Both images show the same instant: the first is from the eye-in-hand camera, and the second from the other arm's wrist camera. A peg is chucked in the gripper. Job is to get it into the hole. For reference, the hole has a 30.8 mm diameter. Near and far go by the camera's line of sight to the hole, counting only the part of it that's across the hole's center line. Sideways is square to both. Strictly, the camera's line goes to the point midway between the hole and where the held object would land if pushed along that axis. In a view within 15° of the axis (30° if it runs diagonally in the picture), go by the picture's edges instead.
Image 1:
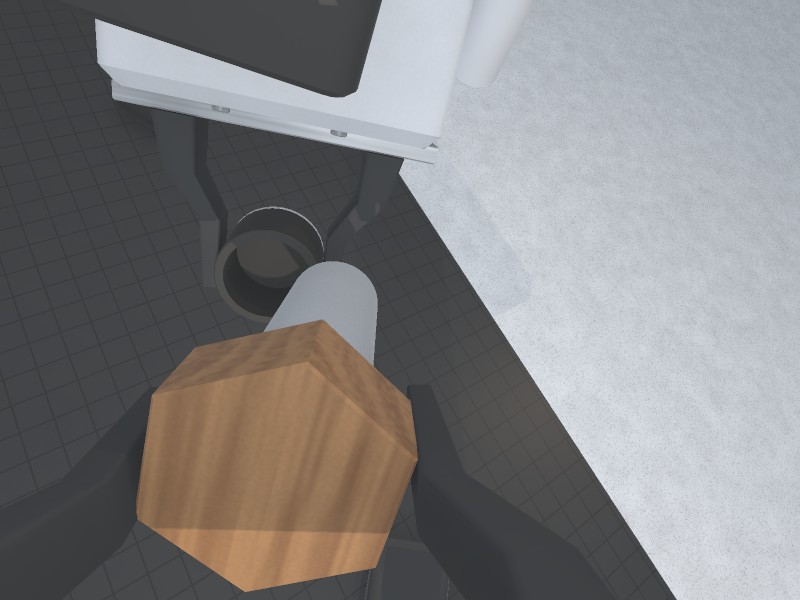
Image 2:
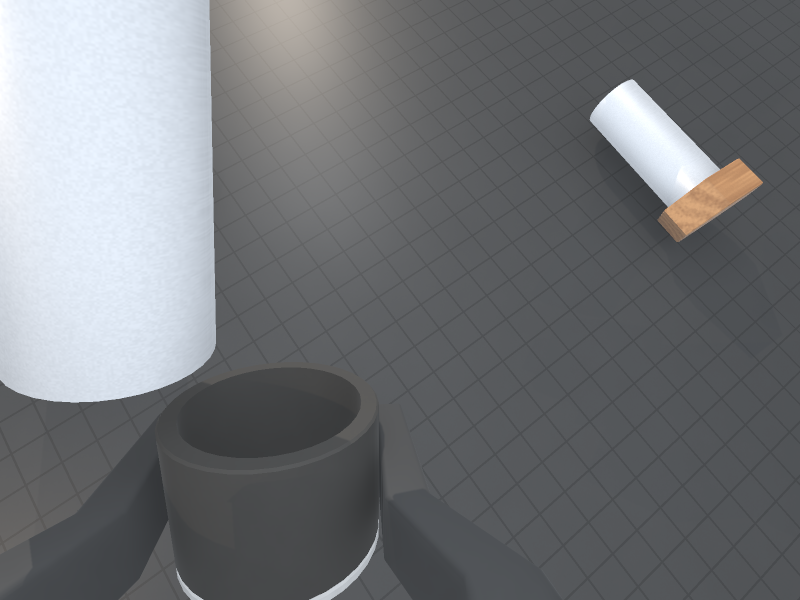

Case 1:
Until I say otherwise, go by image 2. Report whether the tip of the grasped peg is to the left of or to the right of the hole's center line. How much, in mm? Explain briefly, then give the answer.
Tip at (116,346), hole at (273,404)
Gap along the axis ≈ 11.9 mm
Pushed straight in, it lands at (128,412)
Its miss has a component of 145.2 px left
Scale that way ≈ 6.41 px/mm
Offset = 145.2 / 6.41 = 22.7 mm
Final answer: 22.7 mm left
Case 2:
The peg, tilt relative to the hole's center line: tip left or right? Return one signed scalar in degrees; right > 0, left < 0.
-4
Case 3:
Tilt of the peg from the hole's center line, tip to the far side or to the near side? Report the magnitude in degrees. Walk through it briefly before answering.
If it were straight, the peg would be seen about 71° from end-on
It's seen about 61° from end-on
Its tail end leans 71 - 61 = 10° to the near side, so its tip points to the far side
Final answer: 10 deg to the far side
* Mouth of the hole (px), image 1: (267,279)
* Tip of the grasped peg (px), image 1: (334,303)
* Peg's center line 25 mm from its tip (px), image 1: (324,332)
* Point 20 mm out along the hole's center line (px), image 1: (258,307)
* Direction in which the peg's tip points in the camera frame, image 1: [-0.02, -0.34, 0.94]
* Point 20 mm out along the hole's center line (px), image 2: (265,294)
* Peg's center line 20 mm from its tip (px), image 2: (102,225)
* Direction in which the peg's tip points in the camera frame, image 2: [-0.14, 0.91, 0.39]
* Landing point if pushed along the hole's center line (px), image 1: (335,287)
